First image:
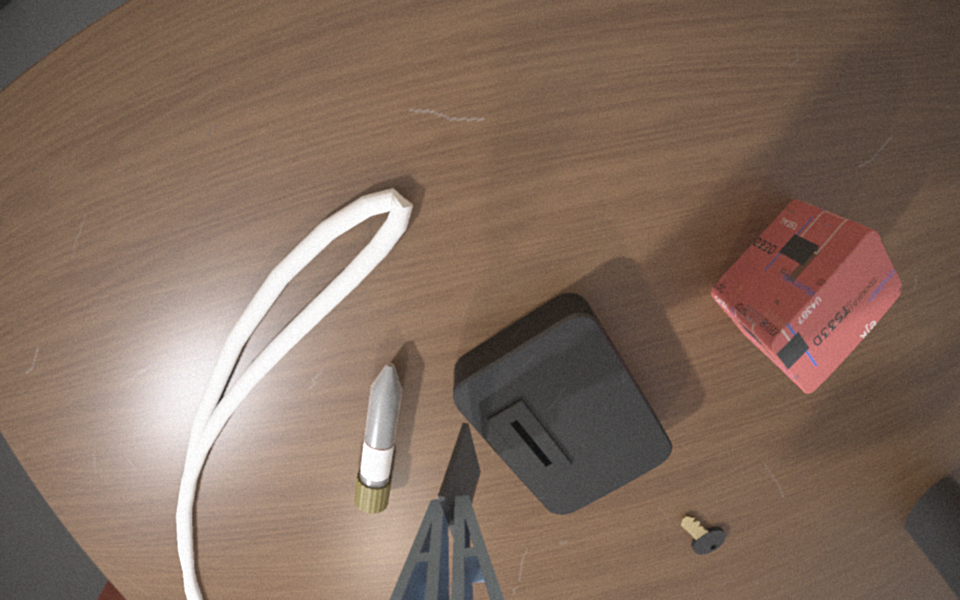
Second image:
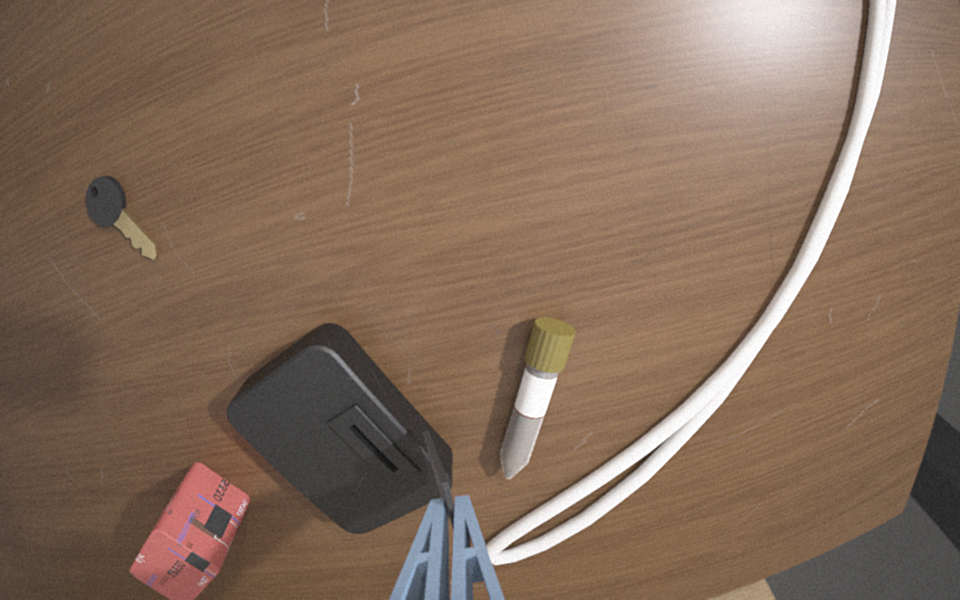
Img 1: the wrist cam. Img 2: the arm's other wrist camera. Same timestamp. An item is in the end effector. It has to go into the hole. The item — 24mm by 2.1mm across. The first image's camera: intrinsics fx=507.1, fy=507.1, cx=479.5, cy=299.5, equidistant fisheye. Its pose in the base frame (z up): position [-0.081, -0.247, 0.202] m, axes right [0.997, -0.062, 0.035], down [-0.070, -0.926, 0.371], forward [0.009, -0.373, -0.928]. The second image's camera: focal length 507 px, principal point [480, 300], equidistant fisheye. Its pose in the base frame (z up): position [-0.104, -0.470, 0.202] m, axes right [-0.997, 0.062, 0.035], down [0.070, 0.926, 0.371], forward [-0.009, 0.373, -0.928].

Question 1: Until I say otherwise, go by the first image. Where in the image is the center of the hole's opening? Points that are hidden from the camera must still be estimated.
[531, 444]

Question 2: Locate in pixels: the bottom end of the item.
[472, 448]

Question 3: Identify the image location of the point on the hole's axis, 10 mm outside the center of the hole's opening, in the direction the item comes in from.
[535, 462]

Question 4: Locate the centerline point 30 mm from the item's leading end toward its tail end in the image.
[451, 516]

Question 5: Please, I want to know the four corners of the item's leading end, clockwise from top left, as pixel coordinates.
[462, 422], [468, 422], [481, 471], [475, 471]

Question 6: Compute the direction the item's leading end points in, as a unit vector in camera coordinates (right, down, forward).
[0.20, -0.48, 0.85]

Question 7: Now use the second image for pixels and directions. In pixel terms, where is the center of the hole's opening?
[374, 449]

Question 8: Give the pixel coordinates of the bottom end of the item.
[433, 459]

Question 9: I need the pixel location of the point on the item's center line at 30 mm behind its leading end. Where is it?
[452, 510]

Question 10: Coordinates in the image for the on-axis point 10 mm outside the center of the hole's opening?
[370, 467]

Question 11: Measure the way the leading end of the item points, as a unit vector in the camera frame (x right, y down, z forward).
[-0.27, -0.24, 0.93]

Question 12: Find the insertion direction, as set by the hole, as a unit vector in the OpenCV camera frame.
[-0.03, -0.37, 0.93]

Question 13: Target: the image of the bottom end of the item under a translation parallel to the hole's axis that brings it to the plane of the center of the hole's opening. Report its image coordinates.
[433, 453]

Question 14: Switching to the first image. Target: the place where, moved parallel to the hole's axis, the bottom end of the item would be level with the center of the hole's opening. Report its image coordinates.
[471, 442]

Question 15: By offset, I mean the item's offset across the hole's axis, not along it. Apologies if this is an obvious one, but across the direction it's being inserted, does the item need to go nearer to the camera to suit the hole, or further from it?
further

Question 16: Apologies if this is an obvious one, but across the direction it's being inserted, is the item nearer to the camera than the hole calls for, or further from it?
nearer

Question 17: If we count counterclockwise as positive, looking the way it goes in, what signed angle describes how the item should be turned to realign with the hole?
25°

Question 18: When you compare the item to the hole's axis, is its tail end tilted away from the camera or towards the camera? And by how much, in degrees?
Away, 6°

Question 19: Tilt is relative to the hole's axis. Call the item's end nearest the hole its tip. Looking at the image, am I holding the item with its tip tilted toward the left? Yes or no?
No

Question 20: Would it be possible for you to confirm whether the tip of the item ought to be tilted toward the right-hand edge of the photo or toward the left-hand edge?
It ought to be tilted toward the left-hand edge.

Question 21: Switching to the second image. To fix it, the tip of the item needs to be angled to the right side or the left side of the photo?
It needs to be angled to the right side.
